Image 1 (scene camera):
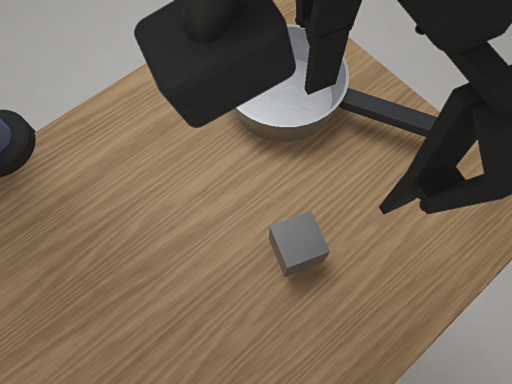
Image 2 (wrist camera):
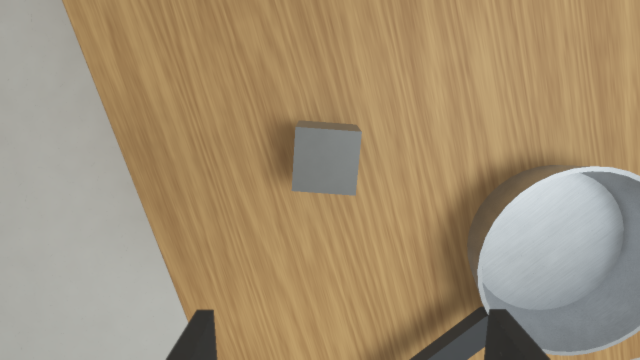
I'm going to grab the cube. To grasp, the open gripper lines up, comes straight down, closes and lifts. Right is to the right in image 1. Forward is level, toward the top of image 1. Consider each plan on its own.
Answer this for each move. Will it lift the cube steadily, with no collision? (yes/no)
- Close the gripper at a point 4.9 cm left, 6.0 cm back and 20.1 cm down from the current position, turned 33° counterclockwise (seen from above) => no
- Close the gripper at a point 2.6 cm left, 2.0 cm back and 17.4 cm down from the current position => yes
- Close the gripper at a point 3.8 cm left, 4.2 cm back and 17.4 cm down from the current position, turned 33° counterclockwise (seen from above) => no
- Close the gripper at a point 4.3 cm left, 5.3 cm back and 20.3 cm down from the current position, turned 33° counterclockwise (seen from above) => no
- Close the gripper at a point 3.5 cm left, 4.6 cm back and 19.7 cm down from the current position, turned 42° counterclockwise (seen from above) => no
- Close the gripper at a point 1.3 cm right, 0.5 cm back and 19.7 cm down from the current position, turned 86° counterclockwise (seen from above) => no
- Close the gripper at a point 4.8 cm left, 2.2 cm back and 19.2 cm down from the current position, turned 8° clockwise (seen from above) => yes
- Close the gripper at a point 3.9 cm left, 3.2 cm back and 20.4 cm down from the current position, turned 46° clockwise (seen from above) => no
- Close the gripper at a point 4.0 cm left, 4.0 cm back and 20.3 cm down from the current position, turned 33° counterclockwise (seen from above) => no
